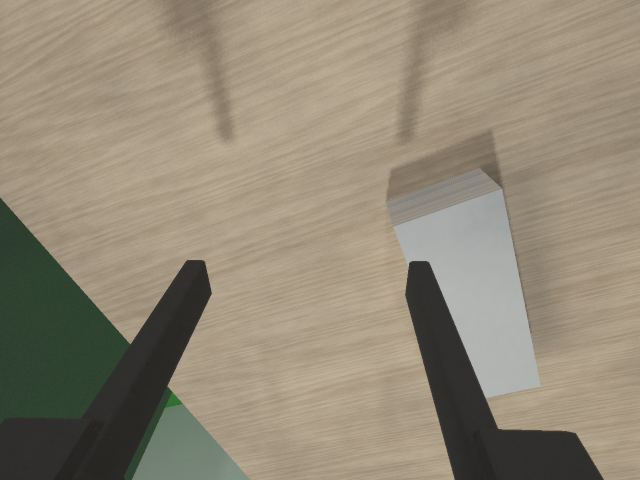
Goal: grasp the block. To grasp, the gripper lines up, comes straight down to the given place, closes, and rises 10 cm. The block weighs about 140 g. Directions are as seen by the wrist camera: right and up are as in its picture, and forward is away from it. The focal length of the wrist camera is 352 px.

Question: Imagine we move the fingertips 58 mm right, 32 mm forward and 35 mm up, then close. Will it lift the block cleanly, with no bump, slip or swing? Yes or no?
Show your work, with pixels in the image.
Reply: Open fingertips: (361, 192) and (521, 192)
Their height above the table: 13 mm
Way in: clear.
The fingers overlap it by 13 mm from their tips.
They meet a corner or a slope.
That's too steep for friction to hold.
Answer: No

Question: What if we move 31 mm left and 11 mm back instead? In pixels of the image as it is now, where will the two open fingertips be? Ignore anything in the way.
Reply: (101, 281) and (317, 283)

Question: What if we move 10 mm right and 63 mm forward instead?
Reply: (264, 265) and (396, 266)

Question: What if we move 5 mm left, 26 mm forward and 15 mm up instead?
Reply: (215, 235) and (379, 235)

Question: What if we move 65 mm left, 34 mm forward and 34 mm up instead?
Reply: (90, 195) and (242, 194)
